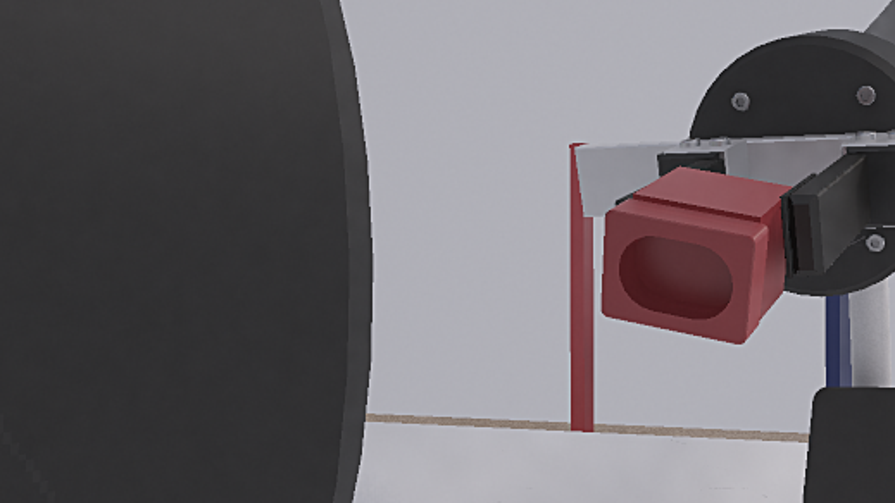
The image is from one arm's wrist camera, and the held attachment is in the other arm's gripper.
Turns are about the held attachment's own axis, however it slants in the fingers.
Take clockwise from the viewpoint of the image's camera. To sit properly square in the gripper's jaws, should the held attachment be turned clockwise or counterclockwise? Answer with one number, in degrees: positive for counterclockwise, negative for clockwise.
12
